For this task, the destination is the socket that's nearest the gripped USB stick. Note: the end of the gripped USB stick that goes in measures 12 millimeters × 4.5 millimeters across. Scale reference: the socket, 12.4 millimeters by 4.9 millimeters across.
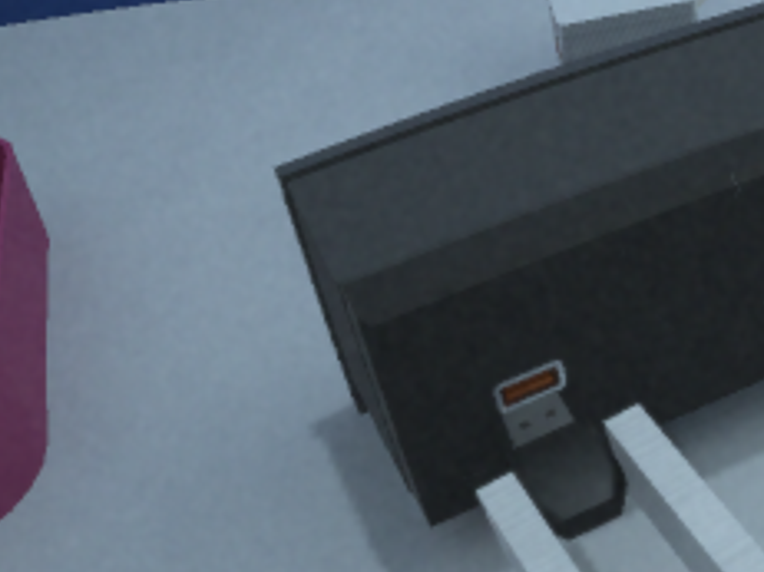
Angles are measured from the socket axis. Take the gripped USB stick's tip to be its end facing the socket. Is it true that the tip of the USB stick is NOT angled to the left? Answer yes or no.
yes
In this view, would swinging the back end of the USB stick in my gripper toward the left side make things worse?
Yes
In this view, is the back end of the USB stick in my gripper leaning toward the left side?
Yes
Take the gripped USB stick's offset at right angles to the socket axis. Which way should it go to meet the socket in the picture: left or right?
Right
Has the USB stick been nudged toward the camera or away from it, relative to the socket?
Away from it
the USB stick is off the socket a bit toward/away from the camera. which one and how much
away, 1.6 mm
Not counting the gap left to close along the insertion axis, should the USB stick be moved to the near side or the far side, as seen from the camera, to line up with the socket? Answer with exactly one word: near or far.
near
